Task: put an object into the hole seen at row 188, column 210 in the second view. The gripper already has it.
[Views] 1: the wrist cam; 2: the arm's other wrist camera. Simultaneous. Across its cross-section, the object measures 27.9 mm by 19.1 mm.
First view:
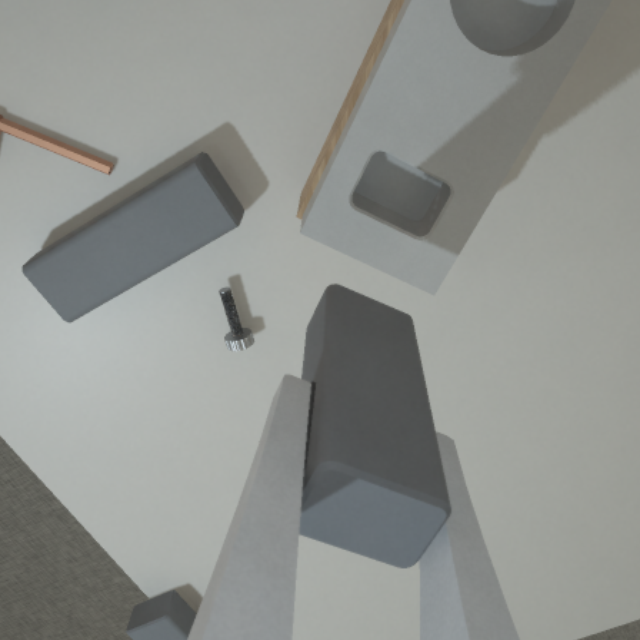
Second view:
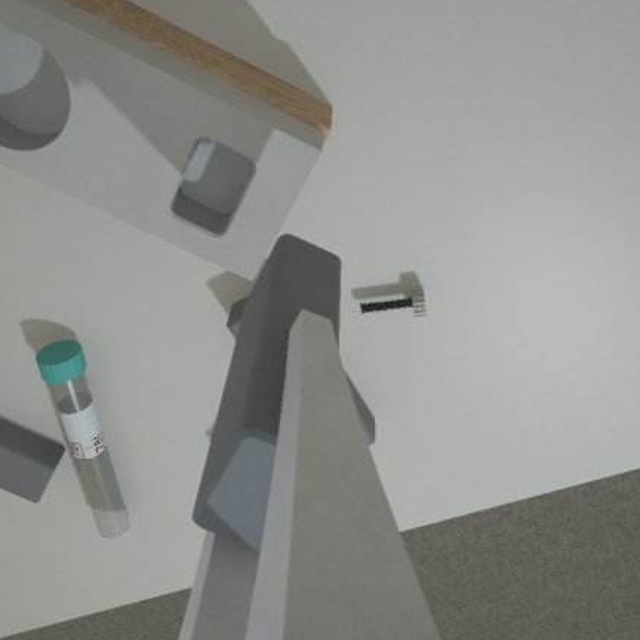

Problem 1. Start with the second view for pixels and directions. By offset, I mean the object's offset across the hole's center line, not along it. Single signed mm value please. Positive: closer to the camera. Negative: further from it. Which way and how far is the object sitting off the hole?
-5.4
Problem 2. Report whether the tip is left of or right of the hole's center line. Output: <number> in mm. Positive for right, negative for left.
+31.2
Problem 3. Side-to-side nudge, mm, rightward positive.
-31.2 mm
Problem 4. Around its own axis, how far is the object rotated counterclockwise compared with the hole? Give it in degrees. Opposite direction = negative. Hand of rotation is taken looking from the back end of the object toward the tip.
+1
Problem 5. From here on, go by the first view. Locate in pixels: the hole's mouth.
[401, 196]
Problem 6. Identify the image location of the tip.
[359, 324]
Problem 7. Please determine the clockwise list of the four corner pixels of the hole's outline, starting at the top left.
[376, 148], [455, 188], [425, 240], [348, 203]
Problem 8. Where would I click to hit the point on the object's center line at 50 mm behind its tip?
[364, 422]
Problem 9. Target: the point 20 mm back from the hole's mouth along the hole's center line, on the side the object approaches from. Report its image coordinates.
[406, 215]
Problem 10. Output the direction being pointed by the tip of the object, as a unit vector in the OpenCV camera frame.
[-0.02, -0.48, 0.88]
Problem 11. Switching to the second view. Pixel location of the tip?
[292, 283]
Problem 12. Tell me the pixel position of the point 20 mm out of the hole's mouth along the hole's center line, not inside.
[199, 213]
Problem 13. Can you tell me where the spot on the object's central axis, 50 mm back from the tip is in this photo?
[276, 390]
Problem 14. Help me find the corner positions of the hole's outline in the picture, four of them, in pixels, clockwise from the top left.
[199, 135], [257, 164], [221, 238], [166, 212]
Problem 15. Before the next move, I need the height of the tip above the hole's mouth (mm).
34.8 mm
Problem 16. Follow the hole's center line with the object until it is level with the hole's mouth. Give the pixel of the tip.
[299, 231]
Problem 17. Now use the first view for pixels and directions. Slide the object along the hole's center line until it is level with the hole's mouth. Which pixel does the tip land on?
[357, 278]
